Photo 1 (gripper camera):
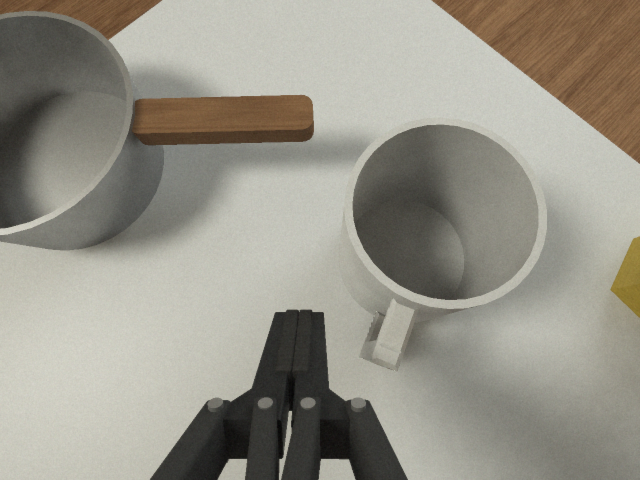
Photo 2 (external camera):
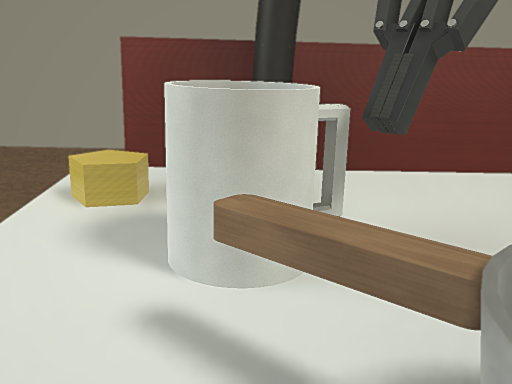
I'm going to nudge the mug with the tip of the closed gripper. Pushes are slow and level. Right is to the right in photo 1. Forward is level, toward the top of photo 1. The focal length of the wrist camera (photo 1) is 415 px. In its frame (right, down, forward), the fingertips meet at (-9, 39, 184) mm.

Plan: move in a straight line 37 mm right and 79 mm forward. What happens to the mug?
It slides, and turns clockwise by about 50° (seen from above).

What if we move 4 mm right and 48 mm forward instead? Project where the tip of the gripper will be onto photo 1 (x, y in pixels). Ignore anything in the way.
(309, 224)

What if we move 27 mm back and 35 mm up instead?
(292, 402)

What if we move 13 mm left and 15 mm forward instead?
(270, 293)

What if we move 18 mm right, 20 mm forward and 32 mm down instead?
(337, 292)

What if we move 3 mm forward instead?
(299, 320)

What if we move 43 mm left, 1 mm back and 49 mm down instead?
(228, 334)

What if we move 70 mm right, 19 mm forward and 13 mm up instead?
(464, 280)

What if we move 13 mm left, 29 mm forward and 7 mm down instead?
(274, 266)
